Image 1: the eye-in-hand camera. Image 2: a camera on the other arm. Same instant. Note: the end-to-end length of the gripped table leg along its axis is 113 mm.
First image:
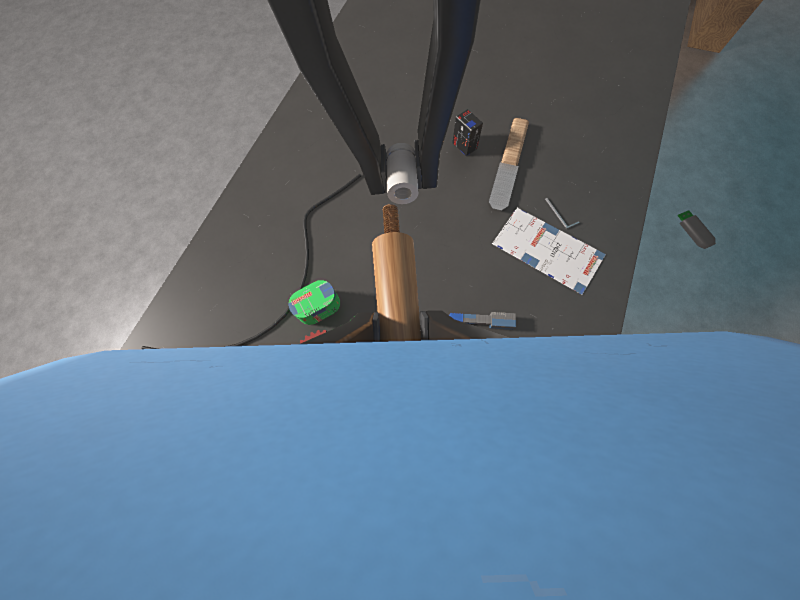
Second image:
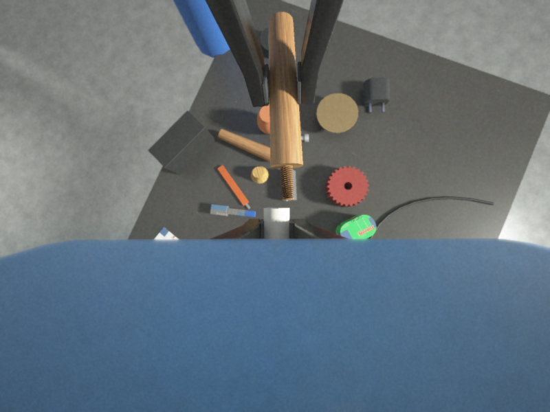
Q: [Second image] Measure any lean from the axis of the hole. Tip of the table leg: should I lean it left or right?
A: Left.

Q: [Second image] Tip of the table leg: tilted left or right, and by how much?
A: Right by 2.2°

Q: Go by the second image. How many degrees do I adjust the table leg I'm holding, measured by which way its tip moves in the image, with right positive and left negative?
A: -2.2°

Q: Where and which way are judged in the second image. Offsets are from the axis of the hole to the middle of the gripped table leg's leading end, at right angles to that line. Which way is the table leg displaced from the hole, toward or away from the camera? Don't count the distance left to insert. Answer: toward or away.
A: away

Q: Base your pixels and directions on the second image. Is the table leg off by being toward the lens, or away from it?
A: Away from the lens, 4.6 mm.

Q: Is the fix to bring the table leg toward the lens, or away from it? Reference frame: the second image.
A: Toward the lens, 4.6 mm.

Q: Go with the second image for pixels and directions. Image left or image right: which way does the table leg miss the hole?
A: Image right

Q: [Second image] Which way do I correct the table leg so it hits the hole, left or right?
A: left

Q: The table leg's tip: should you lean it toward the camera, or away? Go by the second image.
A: away

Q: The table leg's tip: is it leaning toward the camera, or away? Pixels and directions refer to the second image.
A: toward
